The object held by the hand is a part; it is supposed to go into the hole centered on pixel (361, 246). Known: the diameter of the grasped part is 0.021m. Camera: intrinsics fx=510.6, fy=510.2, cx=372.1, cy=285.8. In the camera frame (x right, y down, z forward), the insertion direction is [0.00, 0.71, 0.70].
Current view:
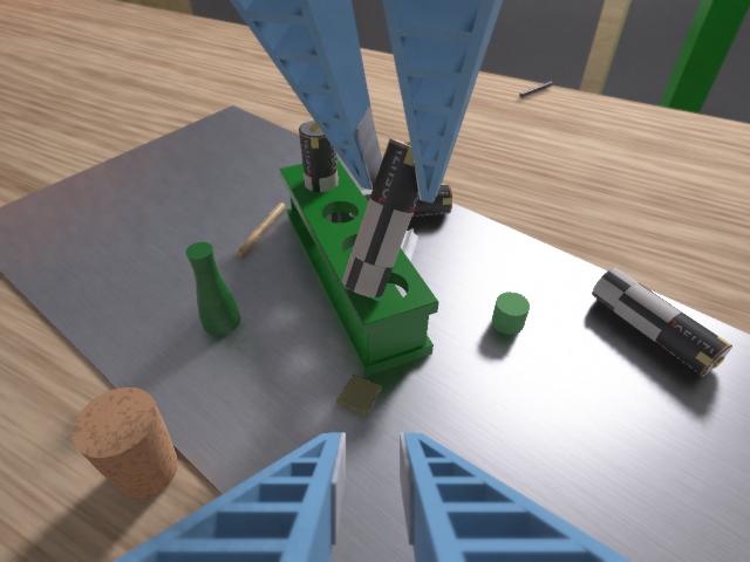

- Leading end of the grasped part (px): (362, 287)
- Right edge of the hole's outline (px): (381, 245)
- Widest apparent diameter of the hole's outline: 40 px
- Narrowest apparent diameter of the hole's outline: 26 px
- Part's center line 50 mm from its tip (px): (396, 189)
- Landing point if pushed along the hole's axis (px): (362, 295)
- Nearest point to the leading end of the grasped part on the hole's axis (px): (361, 238)
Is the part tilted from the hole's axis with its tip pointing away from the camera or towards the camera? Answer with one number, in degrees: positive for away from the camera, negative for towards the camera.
-24
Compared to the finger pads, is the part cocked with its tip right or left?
Left
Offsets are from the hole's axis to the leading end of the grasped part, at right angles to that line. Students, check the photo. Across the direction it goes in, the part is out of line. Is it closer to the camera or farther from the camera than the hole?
Closer
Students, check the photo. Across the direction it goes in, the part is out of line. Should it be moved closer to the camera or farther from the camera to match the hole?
Farther
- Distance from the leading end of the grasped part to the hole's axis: 37.5 mm
